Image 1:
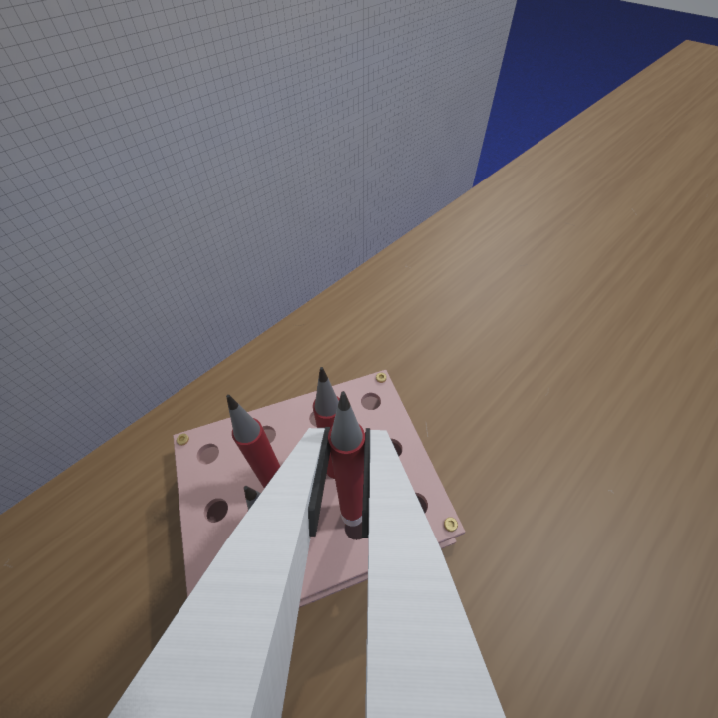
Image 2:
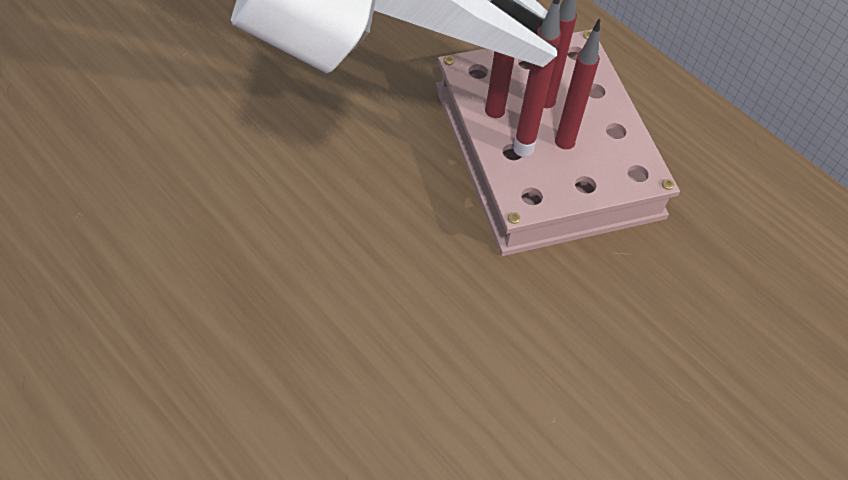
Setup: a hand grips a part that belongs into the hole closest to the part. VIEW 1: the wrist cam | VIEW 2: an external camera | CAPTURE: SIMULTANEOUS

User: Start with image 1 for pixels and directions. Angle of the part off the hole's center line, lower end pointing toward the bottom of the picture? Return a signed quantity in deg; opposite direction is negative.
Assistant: 0
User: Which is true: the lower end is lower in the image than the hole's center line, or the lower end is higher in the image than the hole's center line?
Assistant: Higher
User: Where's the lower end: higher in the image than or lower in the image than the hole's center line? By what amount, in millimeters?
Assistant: 6 mm higher
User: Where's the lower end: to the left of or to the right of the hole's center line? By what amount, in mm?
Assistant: 2 mm left
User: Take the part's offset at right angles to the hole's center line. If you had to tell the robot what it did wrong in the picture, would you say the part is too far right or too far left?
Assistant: I'd say it's too far left.
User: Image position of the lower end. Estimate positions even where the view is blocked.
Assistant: (352, 514)
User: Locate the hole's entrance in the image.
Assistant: (356, 527)
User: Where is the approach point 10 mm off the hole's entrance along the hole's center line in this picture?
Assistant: (356, 522)
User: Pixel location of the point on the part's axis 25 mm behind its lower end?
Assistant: (351, 499)
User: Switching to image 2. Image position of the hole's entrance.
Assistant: (512, 152)
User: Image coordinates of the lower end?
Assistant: (523, 149)
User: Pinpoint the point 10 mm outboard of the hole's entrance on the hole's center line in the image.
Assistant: (515, 141)
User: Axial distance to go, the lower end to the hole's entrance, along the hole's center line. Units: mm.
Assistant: 0 mm
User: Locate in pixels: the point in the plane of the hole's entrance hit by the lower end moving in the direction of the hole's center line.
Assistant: (523, 150)
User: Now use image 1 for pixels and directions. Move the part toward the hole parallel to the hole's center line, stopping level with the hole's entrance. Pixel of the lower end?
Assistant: (352, 514)
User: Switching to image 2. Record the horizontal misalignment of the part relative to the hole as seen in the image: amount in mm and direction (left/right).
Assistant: 6 mm right
